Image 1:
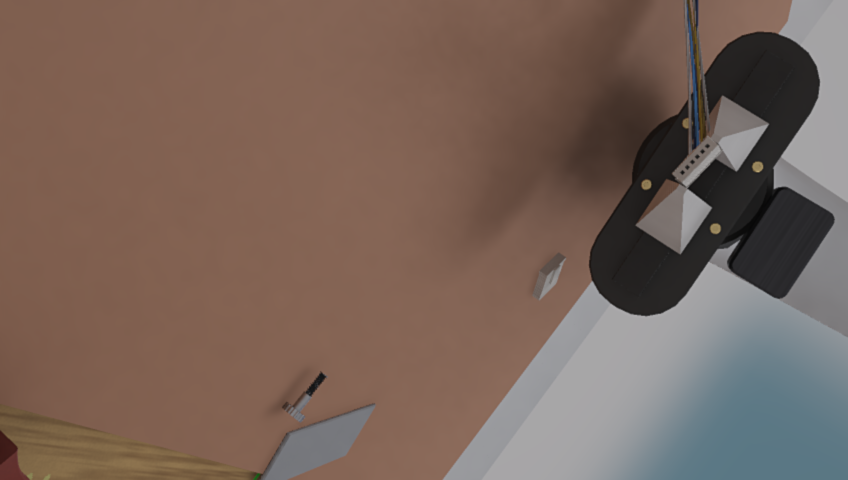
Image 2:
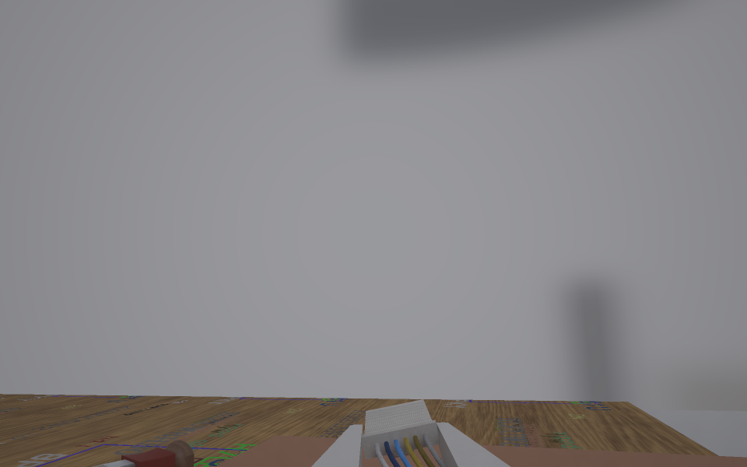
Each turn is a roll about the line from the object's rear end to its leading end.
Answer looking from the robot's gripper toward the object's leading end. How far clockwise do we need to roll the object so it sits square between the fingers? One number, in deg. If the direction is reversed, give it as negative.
10
